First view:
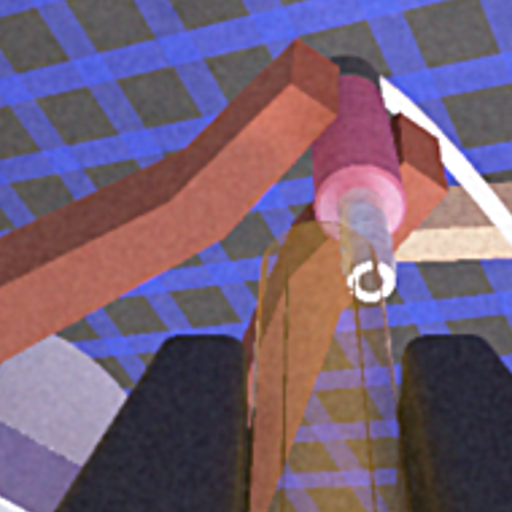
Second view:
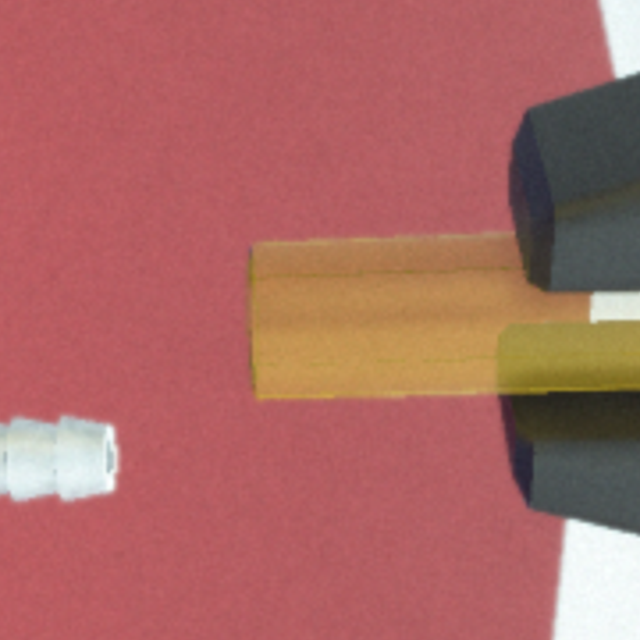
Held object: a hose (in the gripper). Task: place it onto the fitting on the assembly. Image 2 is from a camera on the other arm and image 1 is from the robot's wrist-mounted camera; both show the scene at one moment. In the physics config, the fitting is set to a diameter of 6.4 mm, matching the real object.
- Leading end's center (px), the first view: (320, 271)
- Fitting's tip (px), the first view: (371, 281)
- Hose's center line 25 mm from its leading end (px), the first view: (327, 482)
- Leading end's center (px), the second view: (252, 321)
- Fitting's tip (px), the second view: (109, 458)
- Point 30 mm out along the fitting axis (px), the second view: (520, 454)
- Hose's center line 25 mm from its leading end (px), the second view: (591, 310)
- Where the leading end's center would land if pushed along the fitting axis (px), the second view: (115, 324)
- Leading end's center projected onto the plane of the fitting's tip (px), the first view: (316, 211)
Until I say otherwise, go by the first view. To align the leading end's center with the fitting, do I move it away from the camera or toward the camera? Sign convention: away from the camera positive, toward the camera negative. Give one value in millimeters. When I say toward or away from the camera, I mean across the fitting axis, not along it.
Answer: +9.6
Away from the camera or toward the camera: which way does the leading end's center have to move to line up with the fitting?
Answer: Away
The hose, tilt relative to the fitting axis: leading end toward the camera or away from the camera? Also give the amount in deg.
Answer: 0°
